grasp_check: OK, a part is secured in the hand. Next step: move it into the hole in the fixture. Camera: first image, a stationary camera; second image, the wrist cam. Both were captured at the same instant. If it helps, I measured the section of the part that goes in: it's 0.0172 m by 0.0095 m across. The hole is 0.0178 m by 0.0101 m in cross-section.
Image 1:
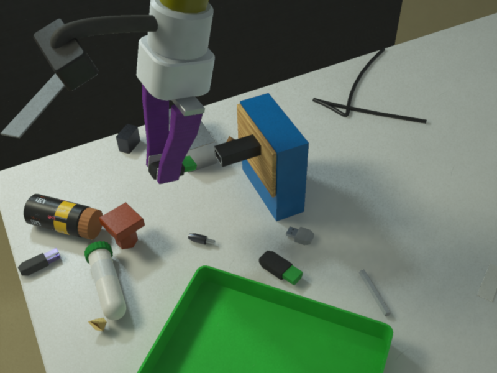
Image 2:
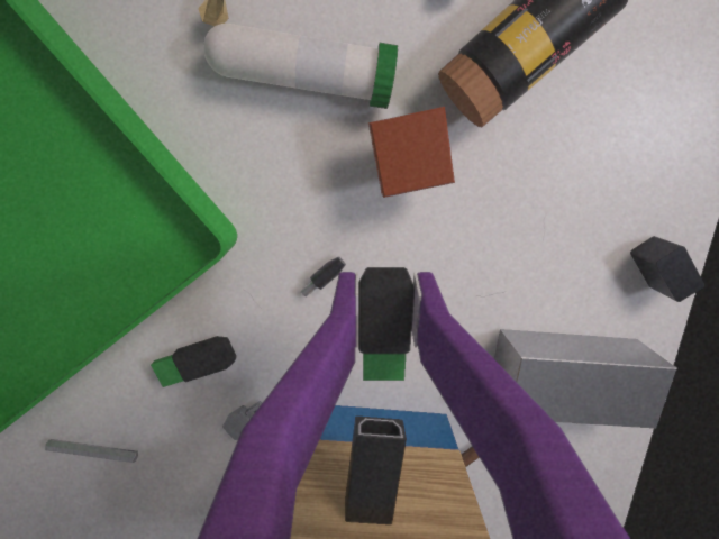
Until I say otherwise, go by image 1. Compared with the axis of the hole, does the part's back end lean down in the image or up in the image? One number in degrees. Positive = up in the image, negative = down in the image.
5
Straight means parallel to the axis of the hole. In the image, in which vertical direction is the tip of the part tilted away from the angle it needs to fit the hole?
Down
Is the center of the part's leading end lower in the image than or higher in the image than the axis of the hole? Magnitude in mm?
1 mm higher
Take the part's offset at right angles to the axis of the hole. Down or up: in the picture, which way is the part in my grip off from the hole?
up
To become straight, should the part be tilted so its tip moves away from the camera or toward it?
It should be tilted so its tip moves toward the camera.
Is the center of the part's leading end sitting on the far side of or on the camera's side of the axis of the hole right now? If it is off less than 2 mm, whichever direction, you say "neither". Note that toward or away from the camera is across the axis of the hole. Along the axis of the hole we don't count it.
camera's side
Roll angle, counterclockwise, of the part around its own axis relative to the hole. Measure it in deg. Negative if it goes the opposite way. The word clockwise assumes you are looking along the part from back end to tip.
-1
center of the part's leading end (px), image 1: [192, 163]
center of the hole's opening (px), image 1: [218, 156]
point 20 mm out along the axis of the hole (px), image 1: [201, 161]
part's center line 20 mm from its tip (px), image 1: [176, 167]
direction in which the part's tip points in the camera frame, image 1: [0.84, -0.21, 0.50]
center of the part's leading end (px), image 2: [383, 372]
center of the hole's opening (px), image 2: [380, 427]
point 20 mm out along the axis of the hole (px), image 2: [385, 389]
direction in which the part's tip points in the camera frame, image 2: [0.00, 0.86, 0.51]
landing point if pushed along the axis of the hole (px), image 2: [374, 433]
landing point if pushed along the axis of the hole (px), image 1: [218, 155]
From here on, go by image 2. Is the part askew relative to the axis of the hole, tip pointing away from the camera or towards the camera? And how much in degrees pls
14 degrees away
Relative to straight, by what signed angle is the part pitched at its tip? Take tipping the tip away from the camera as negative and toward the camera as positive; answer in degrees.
-14°
